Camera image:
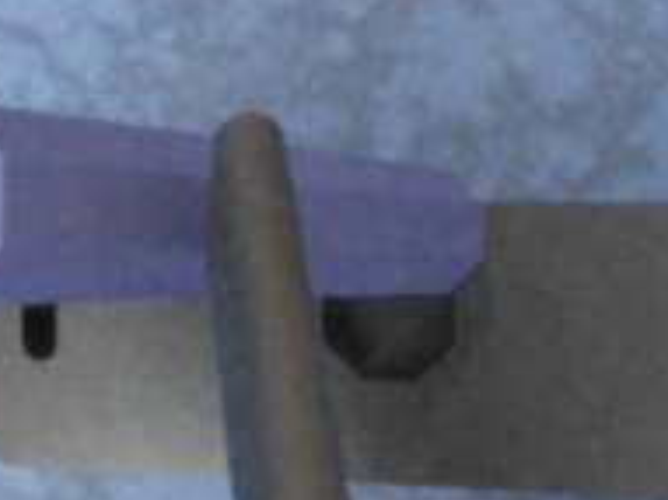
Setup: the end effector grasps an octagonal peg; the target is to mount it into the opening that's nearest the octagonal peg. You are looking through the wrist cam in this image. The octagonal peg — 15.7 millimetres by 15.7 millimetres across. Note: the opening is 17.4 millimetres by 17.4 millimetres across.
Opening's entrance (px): (387, 316)
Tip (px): (422, 230)
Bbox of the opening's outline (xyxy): [322, 251, 455, 381]
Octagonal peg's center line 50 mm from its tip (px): (230, 220)
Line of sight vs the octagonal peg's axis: 22 degrees
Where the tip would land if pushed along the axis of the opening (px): (424, 233)
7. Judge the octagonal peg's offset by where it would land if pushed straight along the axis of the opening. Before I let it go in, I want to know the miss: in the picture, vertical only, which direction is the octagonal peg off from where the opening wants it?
Up
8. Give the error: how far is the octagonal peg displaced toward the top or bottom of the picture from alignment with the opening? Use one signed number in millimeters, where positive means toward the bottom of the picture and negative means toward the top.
-11.3 mm
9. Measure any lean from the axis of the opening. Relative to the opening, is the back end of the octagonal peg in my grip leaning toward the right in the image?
No
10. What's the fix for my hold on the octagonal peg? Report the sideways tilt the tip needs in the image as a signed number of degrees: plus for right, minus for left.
-21°
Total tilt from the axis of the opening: 21 degrees
